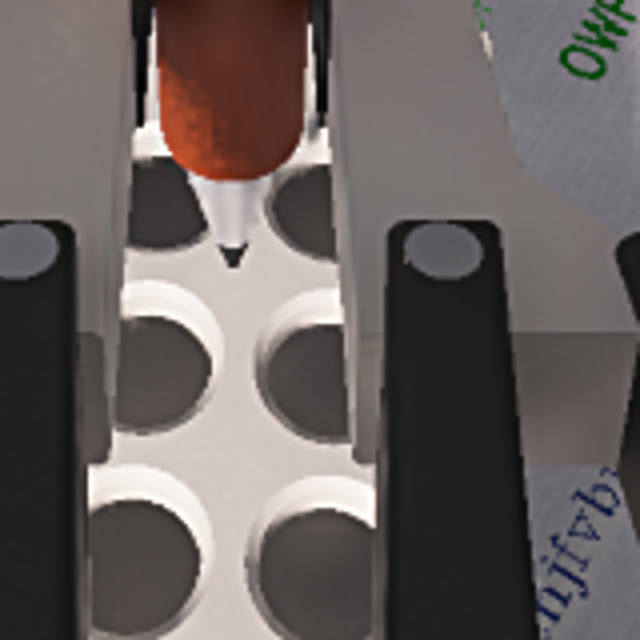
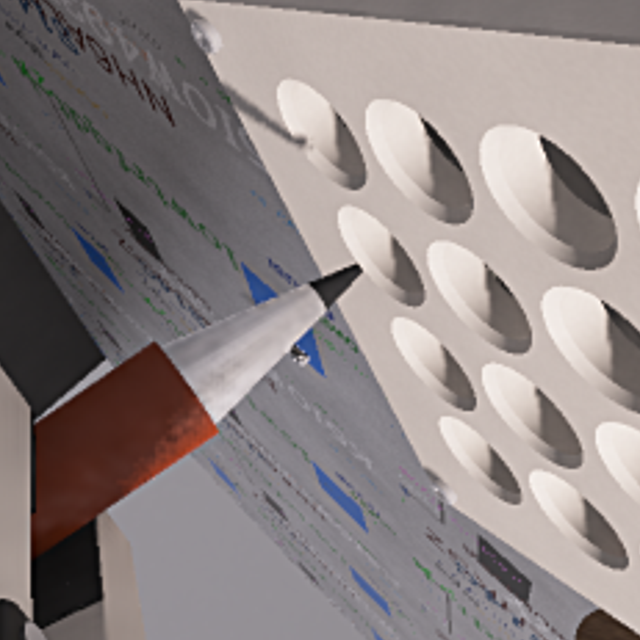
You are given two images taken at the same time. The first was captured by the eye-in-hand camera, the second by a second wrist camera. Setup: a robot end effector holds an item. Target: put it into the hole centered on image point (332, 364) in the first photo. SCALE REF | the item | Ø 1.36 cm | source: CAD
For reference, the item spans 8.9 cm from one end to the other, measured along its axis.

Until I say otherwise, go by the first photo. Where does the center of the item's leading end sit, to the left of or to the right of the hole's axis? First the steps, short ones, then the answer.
Leading end at [233, 263], hole at [332, 364]
Gap along the axis ≈ 8.4 mm
Pushed straight in, it lands at [233, 297]
Its miss has a component of 102.9 px to the left
Scale that way ≈ 9.38 px/mm
Offset = 102.9 / 9.38 = 11.0 mm
=> Left

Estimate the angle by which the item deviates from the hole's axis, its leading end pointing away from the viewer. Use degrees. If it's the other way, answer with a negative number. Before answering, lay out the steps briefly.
If it were straight, the item would be seen about 25° from end-on
It's seen about 31° from end-on
Its rear end leans 31 - 25 = 6° away from the viewer, so its leading end points toward the viewer
=> -6

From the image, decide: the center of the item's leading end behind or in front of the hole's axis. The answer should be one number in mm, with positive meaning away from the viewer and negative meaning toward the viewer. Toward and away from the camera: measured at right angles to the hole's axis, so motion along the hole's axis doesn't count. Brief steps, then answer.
The first photo: leading end at [233, 263], hole at [332, 364]
The second photo: leading end at [359, 267], hole at [417, 162]
Let g be the gap along the axis, d the offset away from the first photo's camera, and s the offset to the right in the first photo
s ≈ -11.0 mm
In the first photo it looks 8.5 mm out along the axis: 0.38 g + 0.92 d + 0.07 s = 8.5
In the second photo it looks 12.3 mm out along the axis: 0.92 g + 0.34 d - 0.21 s = 12.3
Solving: g = 8.4 mm, d = 6.6 mm
=> +6.6
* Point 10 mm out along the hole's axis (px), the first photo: [336, 325]
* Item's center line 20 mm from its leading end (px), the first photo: [232, 151]
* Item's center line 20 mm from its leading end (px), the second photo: [220, 363]
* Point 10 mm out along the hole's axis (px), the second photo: [345, 217]
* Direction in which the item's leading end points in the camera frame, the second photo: [0.82, -0.57, -0.05]
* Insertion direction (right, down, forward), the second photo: [0.80, -0.60, 0.04]
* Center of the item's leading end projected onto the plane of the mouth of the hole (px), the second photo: [414, 225]

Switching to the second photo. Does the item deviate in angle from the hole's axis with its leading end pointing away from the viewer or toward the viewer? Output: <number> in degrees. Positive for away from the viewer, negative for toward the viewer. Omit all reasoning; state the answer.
-5

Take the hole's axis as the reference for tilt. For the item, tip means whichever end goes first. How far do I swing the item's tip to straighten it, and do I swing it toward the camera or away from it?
5°, away from the camera
